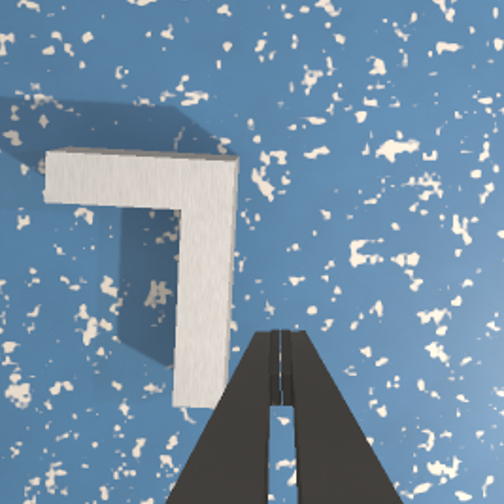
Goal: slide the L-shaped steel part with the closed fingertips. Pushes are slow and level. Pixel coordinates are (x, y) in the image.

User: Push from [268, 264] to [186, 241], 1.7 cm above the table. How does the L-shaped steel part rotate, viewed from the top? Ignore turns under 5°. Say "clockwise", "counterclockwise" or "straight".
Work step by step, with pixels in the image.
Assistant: In the image, it goes mostly left.
The center of mass is at [178, 241].
The push's line passes through the center of mass.
Pushing left, through the center of mass, slides it with almost no turn.
Answer: straight
